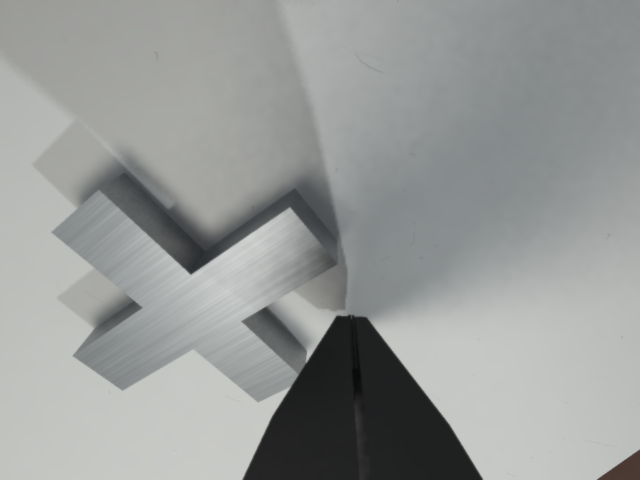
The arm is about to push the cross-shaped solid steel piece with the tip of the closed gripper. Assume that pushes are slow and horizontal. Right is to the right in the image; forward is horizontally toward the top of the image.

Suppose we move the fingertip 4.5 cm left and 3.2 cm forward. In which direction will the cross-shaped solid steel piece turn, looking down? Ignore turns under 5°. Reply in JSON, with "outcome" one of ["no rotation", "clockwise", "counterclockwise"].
{"outcome": "counterclockwise"}

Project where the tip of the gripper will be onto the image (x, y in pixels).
(216, 255)

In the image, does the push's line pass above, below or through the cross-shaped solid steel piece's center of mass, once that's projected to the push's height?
Above it
